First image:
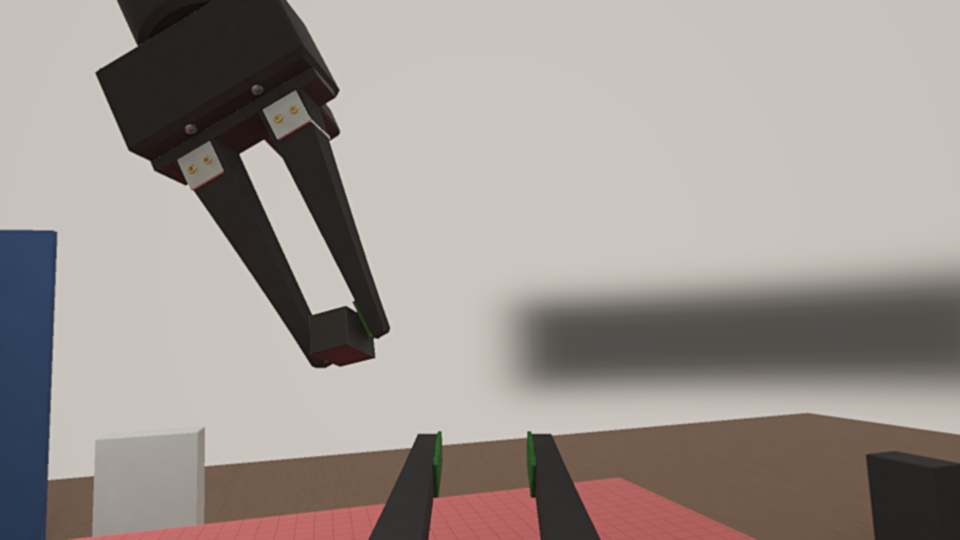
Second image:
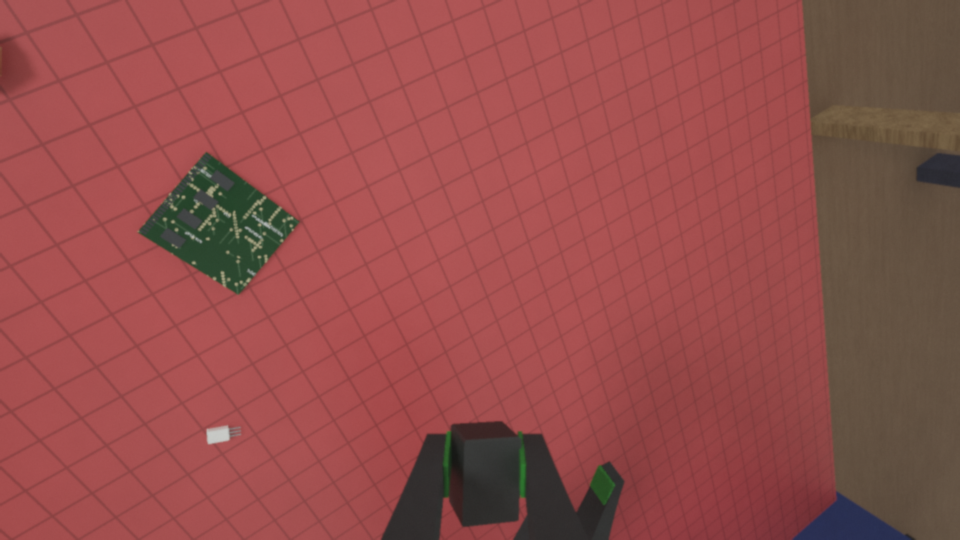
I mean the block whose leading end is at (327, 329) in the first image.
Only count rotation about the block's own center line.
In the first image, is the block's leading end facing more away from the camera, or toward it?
Toward

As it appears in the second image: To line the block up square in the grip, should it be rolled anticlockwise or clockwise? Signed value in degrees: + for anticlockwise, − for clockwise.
-16

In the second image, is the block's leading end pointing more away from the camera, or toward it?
Away

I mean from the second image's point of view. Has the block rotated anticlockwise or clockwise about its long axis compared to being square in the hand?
Anticlockwise
